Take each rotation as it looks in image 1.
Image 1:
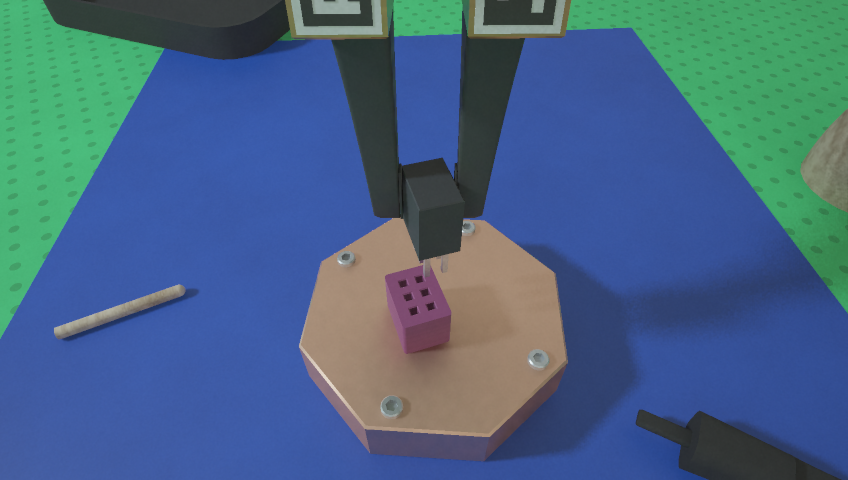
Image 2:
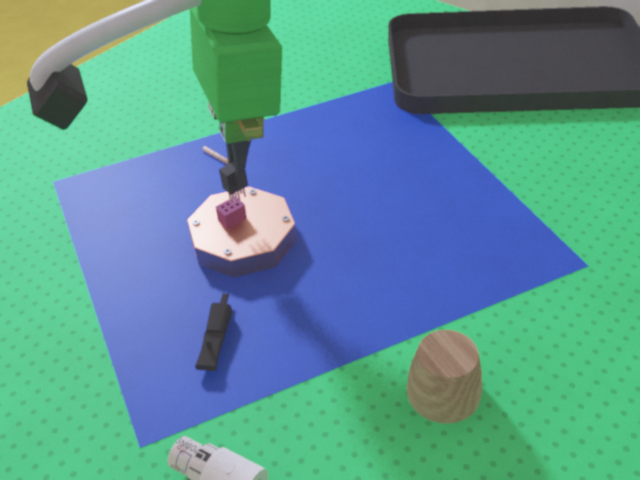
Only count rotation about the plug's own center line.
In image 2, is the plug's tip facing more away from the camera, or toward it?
Away
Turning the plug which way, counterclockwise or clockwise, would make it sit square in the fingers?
Clockwise
